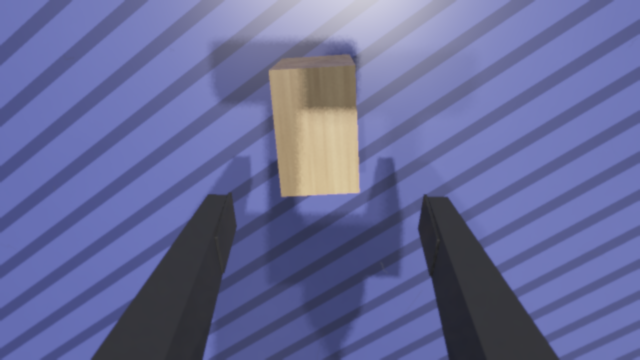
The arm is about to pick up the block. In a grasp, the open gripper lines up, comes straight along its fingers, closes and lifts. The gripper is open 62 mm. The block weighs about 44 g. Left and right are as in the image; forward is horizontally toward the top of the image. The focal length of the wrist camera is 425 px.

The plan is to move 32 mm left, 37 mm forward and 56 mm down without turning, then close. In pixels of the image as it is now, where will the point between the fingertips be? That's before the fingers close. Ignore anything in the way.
[253, 75]

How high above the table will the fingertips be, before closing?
18 mm

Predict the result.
A finger hits the block on the way in.

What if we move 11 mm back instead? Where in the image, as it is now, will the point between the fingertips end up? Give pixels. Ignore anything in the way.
[326, 239]

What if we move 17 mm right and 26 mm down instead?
[370, 182]

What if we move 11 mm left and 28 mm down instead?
[299, 179]

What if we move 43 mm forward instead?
[327, 80]
